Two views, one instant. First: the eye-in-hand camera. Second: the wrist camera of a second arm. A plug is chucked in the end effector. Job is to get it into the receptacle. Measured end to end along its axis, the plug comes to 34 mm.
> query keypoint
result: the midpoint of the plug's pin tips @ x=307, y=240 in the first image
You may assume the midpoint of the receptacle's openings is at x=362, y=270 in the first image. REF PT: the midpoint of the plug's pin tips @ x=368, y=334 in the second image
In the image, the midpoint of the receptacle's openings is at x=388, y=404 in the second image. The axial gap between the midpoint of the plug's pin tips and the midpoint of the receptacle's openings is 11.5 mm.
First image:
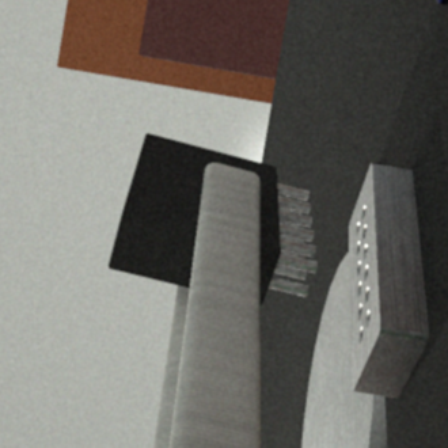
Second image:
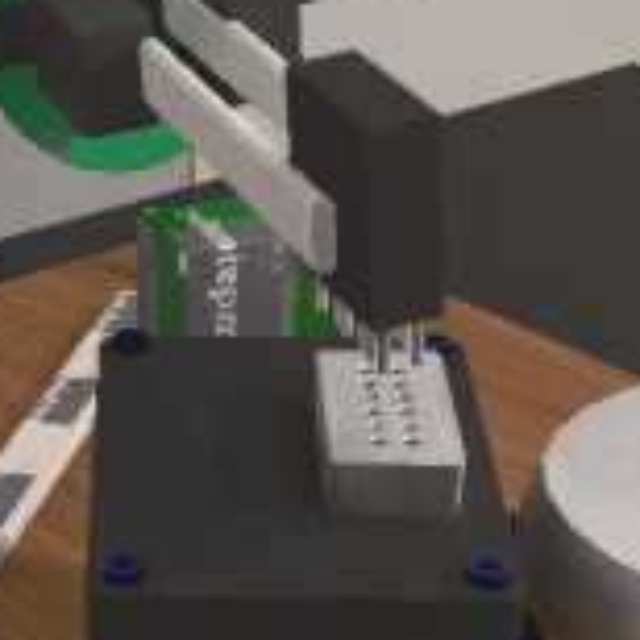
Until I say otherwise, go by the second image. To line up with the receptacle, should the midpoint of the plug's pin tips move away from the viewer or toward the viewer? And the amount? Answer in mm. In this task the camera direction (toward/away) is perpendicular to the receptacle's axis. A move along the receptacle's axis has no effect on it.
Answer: Away, 2.2 mm
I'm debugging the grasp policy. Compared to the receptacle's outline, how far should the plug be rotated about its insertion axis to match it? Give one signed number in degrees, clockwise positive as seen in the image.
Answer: 18°
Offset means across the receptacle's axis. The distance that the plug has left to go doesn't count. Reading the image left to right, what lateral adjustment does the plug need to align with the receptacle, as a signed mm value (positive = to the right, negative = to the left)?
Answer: +3.9 mm
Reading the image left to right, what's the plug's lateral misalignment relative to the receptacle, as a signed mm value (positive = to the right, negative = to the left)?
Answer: -3.9 mm
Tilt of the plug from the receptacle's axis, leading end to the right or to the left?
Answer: Right
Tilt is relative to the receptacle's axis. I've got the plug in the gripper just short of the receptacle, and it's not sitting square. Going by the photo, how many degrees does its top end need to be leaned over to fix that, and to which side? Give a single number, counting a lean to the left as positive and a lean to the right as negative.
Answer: -6°
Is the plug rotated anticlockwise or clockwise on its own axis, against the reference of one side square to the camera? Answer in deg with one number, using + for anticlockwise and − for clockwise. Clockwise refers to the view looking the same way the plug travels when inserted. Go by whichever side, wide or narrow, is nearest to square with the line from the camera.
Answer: +21
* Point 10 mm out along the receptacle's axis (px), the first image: x=310, y=262
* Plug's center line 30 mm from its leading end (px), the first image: x=151, y=200
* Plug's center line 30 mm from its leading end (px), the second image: x=361, y=122
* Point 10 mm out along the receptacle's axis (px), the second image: x=394, y=340
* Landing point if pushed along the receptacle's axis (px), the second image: x=362, y=409
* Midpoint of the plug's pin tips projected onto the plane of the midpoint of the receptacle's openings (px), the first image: x=367, y=250
